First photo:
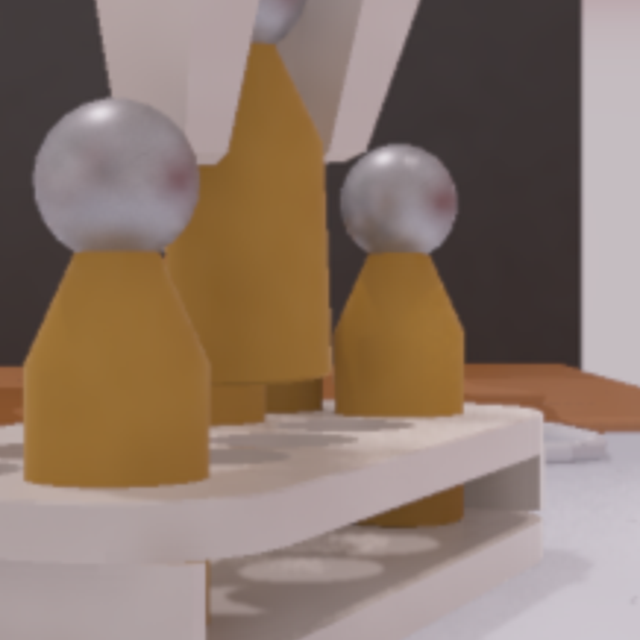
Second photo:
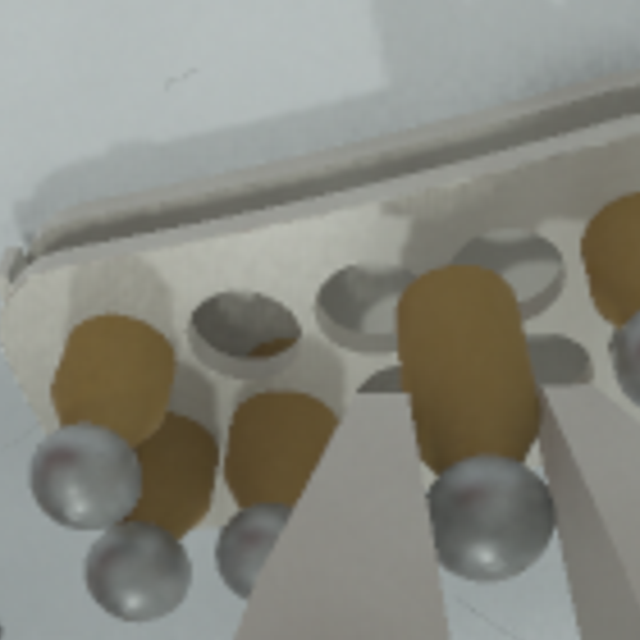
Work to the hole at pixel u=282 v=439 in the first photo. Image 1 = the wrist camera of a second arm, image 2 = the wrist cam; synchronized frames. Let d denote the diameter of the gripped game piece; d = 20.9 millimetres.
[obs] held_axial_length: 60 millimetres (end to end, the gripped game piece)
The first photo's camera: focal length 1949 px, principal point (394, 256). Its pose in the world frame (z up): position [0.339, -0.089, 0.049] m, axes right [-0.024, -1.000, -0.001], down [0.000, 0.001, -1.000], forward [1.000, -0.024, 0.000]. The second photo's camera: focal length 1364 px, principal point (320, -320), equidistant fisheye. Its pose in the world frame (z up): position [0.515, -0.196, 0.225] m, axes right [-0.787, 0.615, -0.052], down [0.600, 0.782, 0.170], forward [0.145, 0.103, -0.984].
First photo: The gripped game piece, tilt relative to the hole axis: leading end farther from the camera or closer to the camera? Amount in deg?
farther, 2°
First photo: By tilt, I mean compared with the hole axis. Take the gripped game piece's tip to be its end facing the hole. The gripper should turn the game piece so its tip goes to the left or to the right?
So the tip goes to the left.
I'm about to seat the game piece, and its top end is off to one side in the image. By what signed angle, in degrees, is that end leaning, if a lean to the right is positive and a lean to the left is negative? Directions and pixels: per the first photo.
-2°
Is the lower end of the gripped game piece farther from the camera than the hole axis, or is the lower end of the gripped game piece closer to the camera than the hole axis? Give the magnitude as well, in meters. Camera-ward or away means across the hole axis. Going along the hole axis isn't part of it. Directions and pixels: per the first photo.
closer, 0.0151 m
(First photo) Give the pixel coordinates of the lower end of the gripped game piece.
(251, 377)
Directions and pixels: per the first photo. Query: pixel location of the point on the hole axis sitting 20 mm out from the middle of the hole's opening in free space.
(282, 294)
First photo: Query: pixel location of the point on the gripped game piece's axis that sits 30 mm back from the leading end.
(242, 145)
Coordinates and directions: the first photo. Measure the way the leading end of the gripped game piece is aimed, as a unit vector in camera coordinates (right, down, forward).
[0.04, 1.00, 0.04]
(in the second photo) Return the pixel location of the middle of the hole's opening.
(373, 309)
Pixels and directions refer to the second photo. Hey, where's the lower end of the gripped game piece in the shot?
(456, 311)
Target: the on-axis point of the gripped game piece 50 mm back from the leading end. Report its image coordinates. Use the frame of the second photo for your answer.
(487, 514)
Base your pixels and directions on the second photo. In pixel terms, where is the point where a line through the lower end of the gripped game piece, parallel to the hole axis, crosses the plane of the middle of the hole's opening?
(454, 280)
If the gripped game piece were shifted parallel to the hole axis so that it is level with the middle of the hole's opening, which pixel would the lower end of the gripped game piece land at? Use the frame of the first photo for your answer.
(251, 450)
